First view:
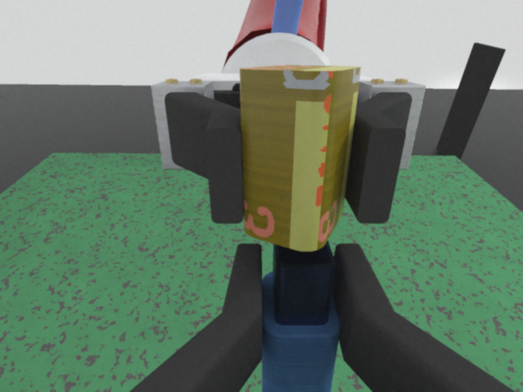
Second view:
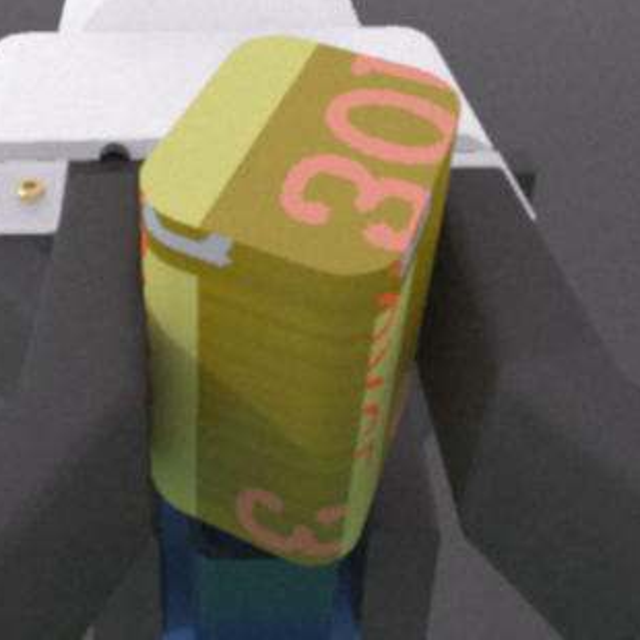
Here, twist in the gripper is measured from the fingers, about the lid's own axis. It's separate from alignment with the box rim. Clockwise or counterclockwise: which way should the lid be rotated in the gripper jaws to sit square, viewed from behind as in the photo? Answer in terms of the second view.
Counterclockwise
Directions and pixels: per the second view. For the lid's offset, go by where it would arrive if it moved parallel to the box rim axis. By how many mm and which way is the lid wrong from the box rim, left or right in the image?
1.9 mm right
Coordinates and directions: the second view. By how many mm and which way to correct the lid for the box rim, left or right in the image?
1.9 mm left
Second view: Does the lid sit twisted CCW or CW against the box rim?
It sits twisted 27° CW.
